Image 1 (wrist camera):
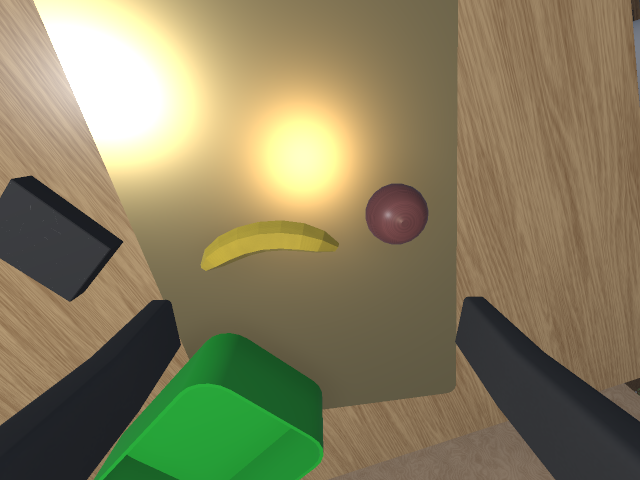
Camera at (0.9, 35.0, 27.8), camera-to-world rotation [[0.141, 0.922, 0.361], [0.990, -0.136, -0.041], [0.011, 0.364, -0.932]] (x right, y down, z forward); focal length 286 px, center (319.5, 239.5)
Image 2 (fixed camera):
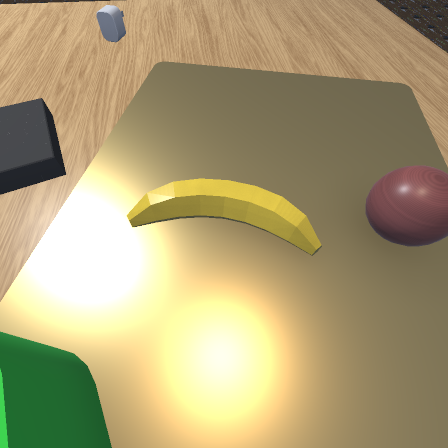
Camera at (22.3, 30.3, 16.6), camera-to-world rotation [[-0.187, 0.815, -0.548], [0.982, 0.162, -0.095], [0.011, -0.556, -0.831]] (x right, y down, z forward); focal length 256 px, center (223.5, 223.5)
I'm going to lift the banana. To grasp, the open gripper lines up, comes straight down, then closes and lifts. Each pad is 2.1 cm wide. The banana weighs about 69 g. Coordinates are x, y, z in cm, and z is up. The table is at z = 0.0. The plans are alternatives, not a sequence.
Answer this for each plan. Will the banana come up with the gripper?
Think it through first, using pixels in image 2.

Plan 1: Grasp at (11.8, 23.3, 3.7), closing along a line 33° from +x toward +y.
Open fingertips: (133, 139) and (170, 251)
Their height above the table: 3.7 cm
Way in: clear.
Between the pads: nothing. They close 1.2 cm short of it.
Answer: No.

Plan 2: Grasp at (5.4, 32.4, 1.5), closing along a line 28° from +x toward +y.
Open fingertips: (261, 127) and (313, 212)
Their height above the table: 1.5 cm
Way in: a finger hits the banana at (306, 216).
Answer: No.

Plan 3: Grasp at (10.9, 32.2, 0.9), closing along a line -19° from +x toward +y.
Open fingertips: (243, 278) and (300, 176)
Their height above the table: 0.9 cm
Way in: clear.
The fingers overlap it by 1.7 cm from their tips.
Width at the pads: 3.0 cm
Once gripped, the pads press on it head-on.
Weight: about 69 g
Center of mass: (225, 207), 3.9 cm horizontally from the middle of where it's gripped
The pads can hold that.
Answer: Yes.

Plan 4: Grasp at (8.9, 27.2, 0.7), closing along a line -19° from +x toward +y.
Open fingertips: (178, 241) and (245, 155)
Their height above the table: 0.7 cm
Way in: clear.
The fingers overlap it by 2.1 cm from their tips.
Width at the pads: 3.7 cm
Once gripped, the pads press on it head-on.
Weight: about 69 g
Center of mass: (225, 207), 1.7 cm horizontally from the middle of where it's gripped
The pads can hold that.
Answer: Yes.

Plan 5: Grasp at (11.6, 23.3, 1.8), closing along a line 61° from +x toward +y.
Open fingertips: (111, 169) and (209, 242)
Their height above the table: 1.8 cm
Way in: clear.
The fingers overlap it by 0.9 cm from their tips.
They meet a corner or a slope.
That's too steep for friction to hold.
Answer: No.
